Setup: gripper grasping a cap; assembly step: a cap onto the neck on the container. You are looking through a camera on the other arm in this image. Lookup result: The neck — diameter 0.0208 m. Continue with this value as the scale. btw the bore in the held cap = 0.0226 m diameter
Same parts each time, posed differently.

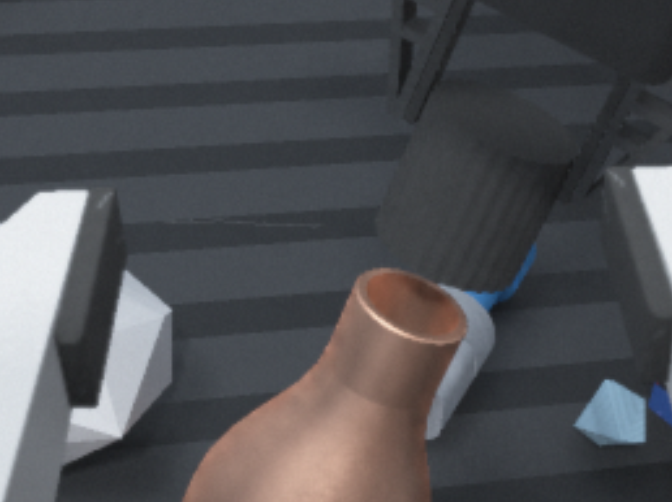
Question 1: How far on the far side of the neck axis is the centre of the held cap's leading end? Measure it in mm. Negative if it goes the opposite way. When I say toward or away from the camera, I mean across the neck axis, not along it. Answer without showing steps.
6

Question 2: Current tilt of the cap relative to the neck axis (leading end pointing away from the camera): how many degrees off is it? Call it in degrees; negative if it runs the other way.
0

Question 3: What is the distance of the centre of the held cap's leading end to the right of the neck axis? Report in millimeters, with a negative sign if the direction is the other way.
1

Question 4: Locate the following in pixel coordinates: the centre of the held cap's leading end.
(445, 247)

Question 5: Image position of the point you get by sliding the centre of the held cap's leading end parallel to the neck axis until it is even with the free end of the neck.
(425, 289)

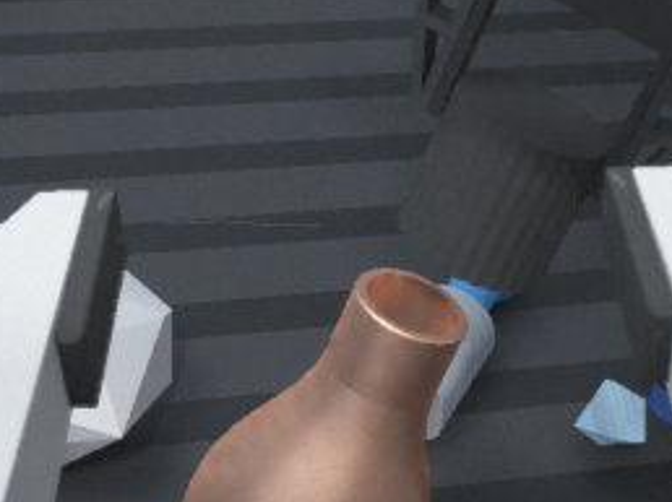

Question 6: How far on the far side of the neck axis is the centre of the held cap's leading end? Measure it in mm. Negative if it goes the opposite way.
0

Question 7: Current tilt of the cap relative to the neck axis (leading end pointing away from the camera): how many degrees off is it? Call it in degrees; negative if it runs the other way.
0

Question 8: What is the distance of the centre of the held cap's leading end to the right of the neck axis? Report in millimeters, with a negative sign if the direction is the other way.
4

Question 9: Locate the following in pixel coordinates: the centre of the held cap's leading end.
(470, 244)

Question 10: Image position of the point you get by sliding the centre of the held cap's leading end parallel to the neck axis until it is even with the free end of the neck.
(436, 315)

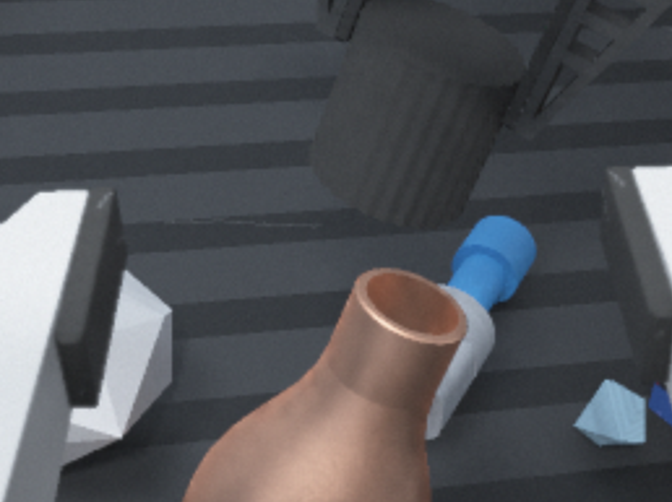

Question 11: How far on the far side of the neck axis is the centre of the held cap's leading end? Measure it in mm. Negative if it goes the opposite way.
-7

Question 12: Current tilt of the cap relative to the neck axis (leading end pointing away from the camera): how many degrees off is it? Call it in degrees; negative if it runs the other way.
4

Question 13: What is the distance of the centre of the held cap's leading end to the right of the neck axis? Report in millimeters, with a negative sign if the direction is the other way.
-12

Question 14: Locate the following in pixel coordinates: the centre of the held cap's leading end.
(387, 178)

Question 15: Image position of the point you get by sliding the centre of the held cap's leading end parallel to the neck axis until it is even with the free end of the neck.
(337, 291)

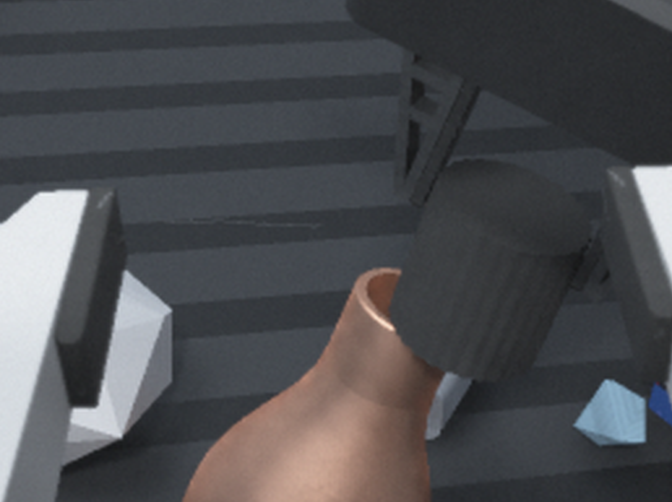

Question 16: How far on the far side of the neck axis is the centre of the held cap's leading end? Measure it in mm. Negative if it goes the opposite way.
-4

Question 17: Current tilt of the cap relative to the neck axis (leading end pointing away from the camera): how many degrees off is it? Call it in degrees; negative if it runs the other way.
5

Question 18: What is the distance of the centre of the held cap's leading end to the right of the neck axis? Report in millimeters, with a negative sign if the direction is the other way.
10

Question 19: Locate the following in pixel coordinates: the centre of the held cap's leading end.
(463, 329)

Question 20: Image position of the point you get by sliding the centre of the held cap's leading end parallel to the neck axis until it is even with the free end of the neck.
(458, 338)

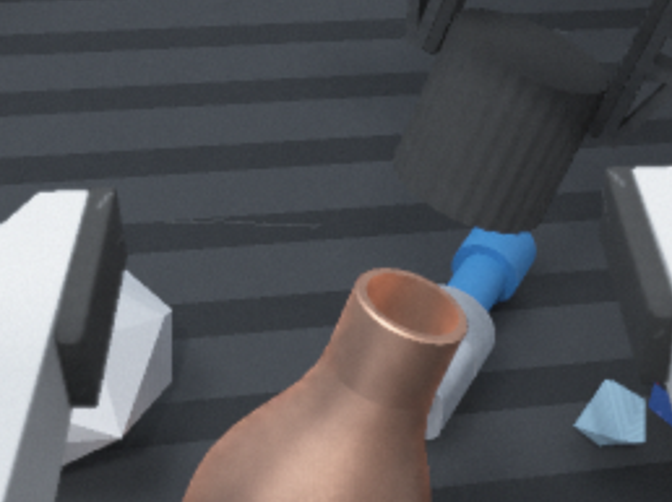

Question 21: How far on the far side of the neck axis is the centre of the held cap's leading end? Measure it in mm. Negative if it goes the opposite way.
0

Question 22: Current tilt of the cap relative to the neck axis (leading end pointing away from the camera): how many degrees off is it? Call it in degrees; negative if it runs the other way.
0

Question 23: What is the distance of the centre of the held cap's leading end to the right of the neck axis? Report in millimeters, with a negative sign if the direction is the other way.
0

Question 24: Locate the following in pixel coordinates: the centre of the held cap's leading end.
(467, 187)

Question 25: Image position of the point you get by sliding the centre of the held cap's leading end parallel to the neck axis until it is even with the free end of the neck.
(413, 303)

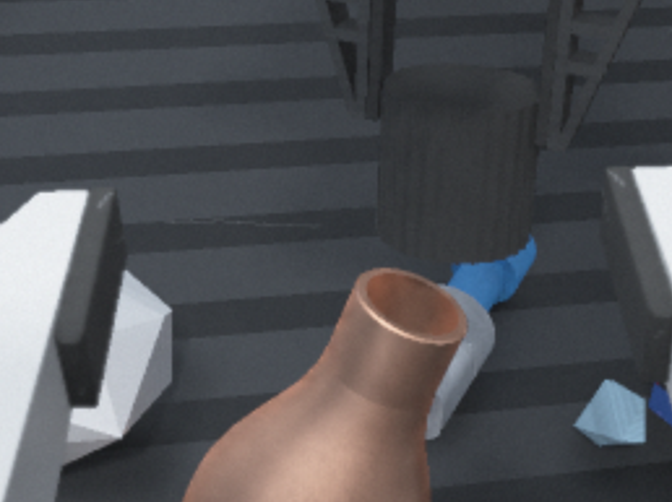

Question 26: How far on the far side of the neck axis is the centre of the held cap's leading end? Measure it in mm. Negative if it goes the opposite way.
5

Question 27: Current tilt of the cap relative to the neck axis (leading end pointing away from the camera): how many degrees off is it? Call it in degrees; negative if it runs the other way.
-1

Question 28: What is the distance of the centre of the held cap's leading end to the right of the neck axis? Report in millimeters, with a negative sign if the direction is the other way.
1

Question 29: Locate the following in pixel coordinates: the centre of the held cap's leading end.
(452, 232)

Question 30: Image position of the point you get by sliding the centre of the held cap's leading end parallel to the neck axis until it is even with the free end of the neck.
(423, 292)

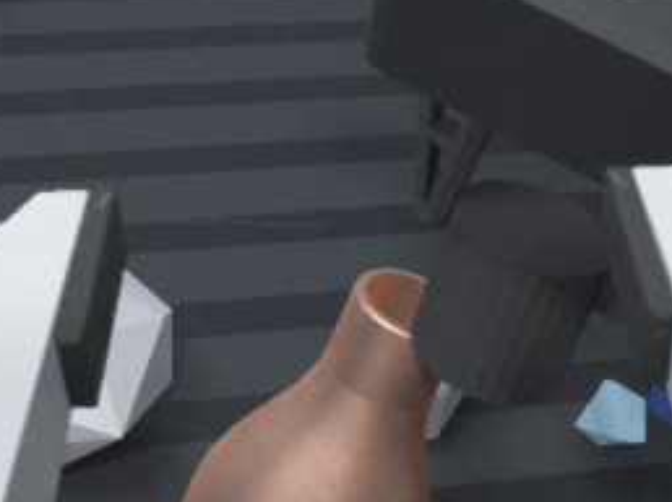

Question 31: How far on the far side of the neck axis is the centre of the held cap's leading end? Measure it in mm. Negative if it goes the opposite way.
-7

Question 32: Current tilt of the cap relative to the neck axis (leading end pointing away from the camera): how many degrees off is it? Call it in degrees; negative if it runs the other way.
5

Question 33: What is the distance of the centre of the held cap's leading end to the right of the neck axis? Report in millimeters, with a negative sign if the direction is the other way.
15

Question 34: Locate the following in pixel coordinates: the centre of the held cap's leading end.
(486, 352)

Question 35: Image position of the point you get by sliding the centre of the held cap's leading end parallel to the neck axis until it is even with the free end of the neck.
(481, 359)

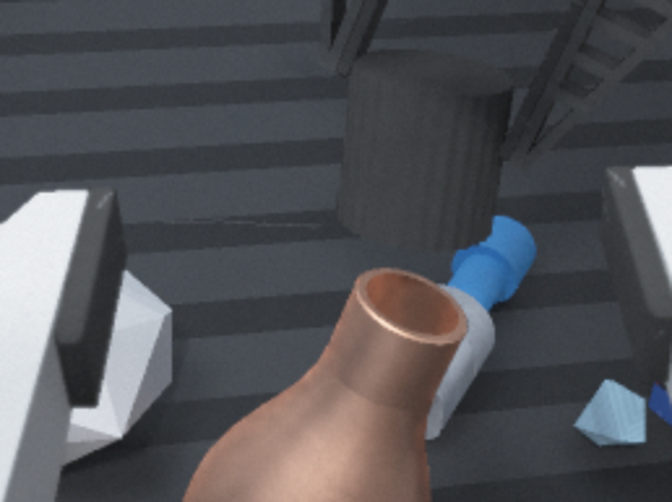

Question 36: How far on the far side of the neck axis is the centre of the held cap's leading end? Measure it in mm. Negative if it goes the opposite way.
1

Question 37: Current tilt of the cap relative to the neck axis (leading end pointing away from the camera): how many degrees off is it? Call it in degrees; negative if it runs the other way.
-4

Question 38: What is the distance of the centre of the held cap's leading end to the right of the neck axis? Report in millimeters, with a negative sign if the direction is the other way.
-6

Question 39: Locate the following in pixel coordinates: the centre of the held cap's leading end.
(413, 220)

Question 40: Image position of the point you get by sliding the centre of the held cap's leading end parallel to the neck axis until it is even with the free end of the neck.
(383, 287)
